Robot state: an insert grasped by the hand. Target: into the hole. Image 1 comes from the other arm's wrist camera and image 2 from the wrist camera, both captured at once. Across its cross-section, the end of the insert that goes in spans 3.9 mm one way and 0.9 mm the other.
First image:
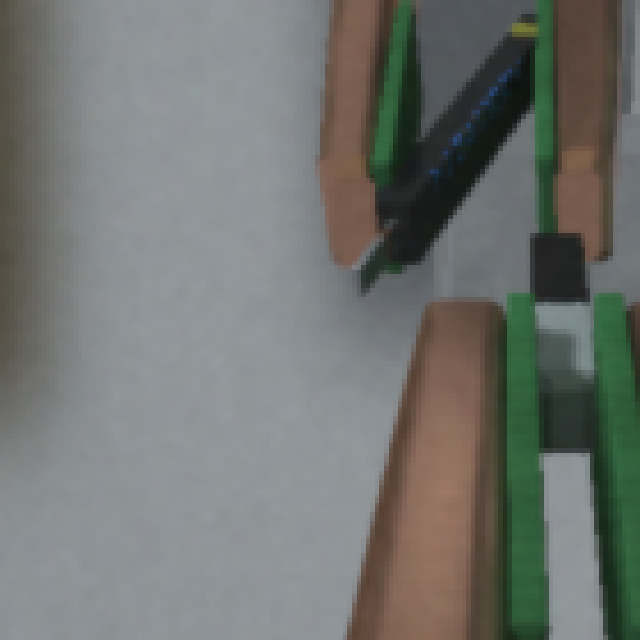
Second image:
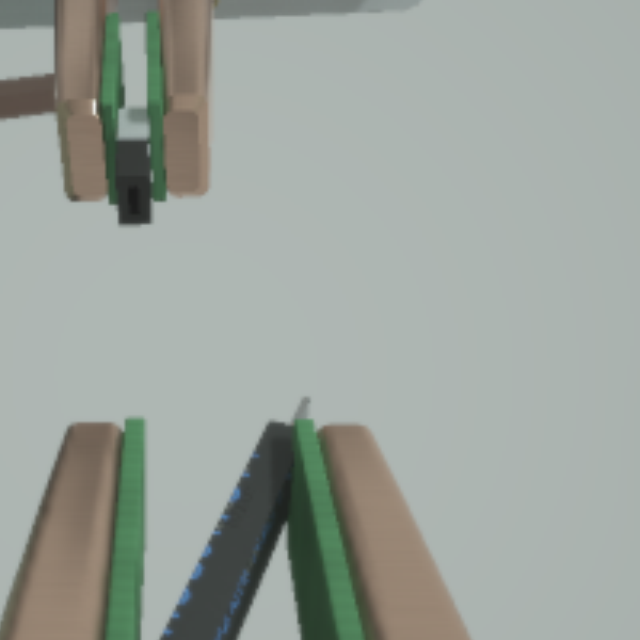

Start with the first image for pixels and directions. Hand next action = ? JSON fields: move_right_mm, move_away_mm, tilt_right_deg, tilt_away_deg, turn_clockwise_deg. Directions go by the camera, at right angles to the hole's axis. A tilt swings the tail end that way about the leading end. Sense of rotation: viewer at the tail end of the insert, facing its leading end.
{"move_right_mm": 19.8, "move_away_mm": -17.7, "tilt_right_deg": -20, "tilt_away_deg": 9, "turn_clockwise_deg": -3}

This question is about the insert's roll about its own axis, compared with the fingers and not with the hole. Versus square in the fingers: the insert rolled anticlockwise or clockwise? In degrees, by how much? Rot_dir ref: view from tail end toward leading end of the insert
Unclear from this view: probably between 26° clockwise and 3° anticlockwise. I'd look again from closer, or from another side.
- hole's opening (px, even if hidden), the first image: (556, 271)
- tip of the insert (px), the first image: (357, 283)
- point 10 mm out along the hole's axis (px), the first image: (552, 222)
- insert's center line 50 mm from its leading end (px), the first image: (511, 79)
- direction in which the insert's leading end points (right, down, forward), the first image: [-0.35, 0.52, -0.78]
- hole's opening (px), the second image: (133, 200)
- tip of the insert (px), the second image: (305, 409)
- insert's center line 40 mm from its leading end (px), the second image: (210, 618)
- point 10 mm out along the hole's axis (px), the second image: (133, 237)
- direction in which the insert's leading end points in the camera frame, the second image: [0.32, -0.48, 0.82]
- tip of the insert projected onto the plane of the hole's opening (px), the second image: (282, 292)
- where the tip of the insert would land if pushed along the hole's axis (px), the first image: (334, 420)
